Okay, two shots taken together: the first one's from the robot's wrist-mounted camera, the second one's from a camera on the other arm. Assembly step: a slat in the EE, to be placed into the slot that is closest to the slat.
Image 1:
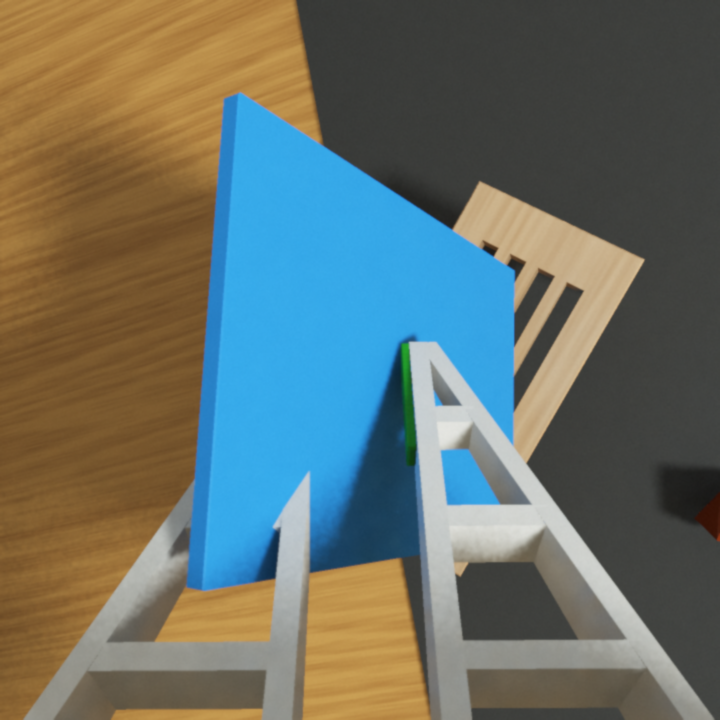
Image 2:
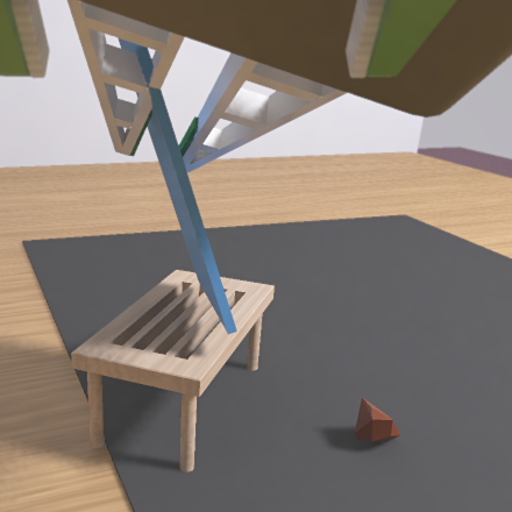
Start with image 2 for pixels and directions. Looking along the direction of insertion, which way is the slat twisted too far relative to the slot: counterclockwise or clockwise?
counterclockwise

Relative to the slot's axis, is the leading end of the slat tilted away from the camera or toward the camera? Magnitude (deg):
1 degree toward

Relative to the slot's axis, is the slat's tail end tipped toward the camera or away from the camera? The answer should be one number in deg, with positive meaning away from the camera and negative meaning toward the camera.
1

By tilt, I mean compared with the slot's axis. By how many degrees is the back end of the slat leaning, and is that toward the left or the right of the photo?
20°, toward the left.

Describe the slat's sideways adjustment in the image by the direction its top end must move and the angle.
Right, 20°
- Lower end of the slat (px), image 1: (507, 401)
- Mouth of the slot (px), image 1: (508, 402)
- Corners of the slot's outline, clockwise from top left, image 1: (566, 281), (584, 290), (452, 520), (435, 509)
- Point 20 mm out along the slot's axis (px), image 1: (503, 401)
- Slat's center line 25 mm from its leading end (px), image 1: (462, 389)
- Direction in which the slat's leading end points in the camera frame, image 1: [0.56, 0.15, 0.81]
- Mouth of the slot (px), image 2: (214, 320)
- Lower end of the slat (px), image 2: (215, 303)
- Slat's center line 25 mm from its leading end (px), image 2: (195, 241)
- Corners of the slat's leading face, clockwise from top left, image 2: (198, 281), (205, 278), (237, 331), (228, 334)
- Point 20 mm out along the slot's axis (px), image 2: (216, 271)
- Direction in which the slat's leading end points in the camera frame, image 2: [0.30, 0.87, 0.39]
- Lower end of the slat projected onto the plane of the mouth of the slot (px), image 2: (214, 320)
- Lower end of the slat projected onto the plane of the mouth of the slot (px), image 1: (509, 401)
